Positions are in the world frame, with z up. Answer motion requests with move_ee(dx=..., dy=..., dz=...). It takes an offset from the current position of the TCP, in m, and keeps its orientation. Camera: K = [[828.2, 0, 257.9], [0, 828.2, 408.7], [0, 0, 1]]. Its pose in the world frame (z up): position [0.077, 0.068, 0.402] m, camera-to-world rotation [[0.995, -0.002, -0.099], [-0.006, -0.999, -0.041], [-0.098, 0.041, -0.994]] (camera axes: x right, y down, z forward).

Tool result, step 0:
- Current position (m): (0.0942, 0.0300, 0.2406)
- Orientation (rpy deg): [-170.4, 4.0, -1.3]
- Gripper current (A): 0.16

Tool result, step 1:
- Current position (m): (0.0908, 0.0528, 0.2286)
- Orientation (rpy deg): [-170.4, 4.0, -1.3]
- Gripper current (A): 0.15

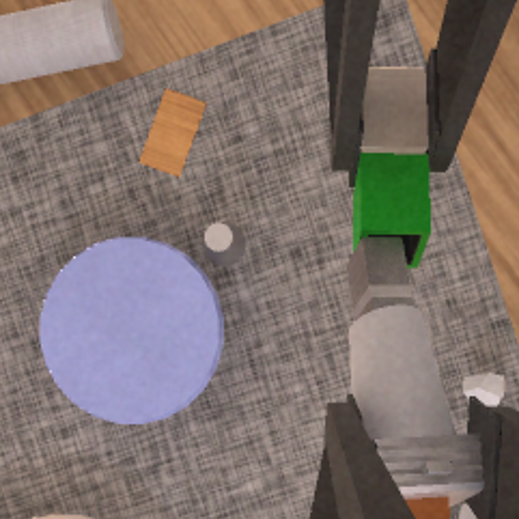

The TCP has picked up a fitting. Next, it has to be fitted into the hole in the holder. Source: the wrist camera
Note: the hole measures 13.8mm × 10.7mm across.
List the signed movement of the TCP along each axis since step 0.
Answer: (-0.0034, 0.0228, -0.0120)
